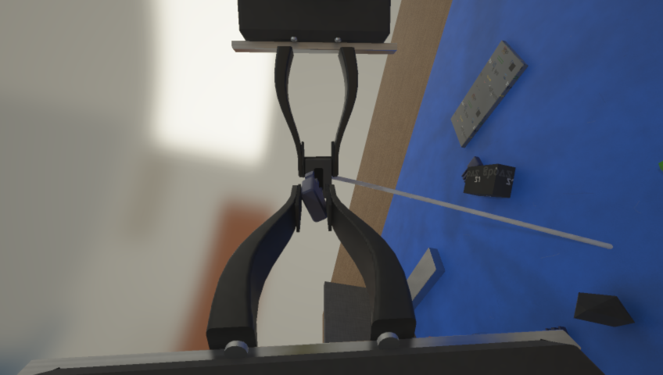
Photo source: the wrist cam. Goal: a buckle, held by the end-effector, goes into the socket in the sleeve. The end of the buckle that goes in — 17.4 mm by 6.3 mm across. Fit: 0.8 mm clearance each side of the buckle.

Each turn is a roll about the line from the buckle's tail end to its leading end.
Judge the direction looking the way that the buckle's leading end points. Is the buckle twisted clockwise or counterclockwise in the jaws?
Counterclockwise
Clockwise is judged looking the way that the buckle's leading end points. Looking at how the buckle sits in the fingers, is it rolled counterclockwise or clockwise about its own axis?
Counterclockwise
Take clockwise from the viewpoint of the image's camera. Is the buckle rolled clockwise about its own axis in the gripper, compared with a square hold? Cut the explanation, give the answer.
No
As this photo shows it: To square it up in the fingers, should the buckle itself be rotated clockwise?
Yes
